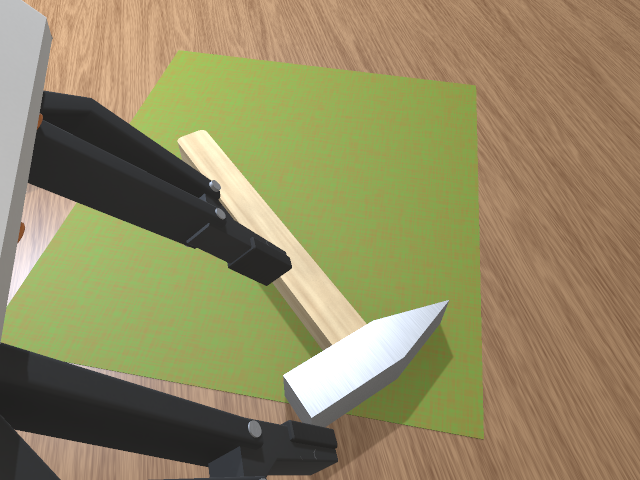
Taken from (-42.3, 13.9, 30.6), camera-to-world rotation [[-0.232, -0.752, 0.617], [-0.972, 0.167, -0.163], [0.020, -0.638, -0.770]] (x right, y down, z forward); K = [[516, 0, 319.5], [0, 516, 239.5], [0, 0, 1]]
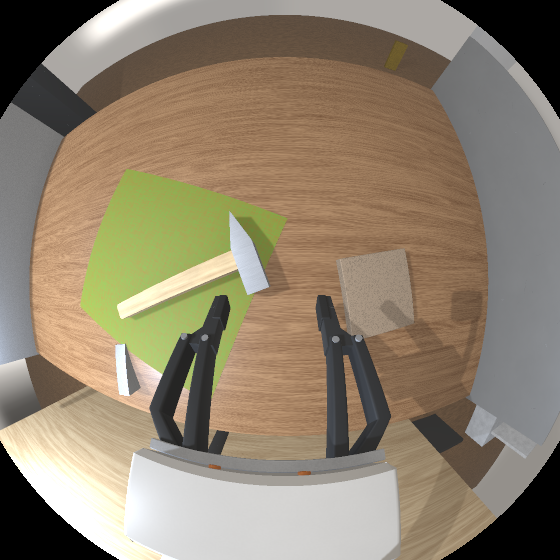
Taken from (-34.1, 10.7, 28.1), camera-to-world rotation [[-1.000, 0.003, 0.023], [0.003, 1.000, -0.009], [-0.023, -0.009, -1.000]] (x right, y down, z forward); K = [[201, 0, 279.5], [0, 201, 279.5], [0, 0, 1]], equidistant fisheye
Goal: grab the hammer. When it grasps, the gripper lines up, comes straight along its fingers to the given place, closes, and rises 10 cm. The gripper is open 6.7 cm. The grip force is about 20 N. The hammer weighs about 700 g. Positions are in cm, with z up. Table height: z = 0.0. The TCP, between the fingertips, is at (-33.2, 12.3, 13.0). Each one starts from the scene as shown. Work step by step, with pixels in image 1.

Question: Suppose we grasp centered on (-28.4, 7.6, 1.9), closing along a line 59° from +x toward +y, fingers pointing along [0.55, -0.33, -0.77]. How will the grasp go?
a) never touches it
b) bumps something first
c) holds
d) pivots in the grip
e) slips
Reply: Open fingertips: (306, 336) and (412, 367)
Their height above the table: 1.9 cm
Way in: clear.
The fingers overlap it by 1.9 cm from their tips.
They meet a corner or a slope.
That's too steep for friction to hold.
Answer: e

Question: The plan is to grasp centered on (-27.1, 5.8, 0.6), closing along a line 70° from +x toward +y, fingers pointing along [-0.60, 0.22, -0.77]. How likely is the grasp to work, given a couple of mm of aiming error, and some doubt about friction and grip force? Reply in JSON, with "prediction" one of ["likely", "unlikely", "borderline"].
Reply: Open fingertips: (326, 331) and (428, 343)
Their height above the table: 0.6 cm
Way in: a finger hits the hammer at (449, 300).
Answer: {"prediction": "unlikely"}

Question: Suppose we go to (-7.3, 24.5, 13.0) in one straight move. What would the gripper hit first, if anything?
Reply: Path of the gripper's tip: (296, 349) to (28, 33)
Height above the table: 13.0 cm to 13.0 cm
Nothing is in the way.
Answer: Nothing
